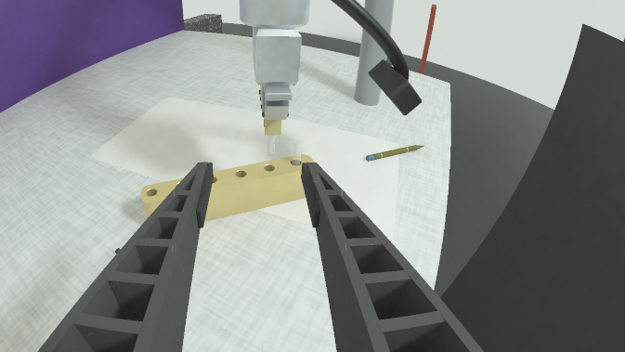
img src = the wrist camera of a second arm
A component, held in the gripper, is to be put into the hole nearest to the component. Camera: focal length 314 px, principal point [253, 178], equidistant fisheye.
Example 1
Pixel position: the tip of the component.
[270, 154]
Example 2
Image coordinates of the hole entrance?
[269, 167]
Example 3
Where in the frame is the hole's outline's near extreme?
[269, 171]
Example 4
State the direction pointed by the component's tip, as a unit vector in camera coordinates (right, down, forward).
[0.00, 0.74, 0.67]
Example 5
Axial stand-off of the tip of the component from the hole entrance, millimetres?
13 mm
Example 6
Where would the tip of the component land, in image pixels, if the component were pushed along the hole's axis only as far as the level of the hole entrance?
[269, 164]
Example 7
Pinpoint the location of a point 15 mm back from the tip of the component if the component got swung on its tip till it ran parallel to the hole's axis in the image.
[270, 142]
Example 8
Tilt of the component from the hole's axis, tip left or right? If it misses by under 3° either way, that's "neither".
neither
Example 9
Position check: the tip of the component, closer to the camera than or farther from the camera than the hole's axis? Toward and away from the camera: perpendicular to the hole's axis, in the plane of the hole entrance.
farther
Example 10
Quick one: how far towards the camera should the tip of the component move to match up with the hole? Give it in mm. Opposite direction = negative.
5
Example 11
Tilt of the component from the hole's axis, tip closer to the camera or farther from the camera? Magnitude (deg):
2° farther
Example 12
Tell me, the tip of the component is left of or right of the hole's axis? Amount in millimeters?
1 mm right
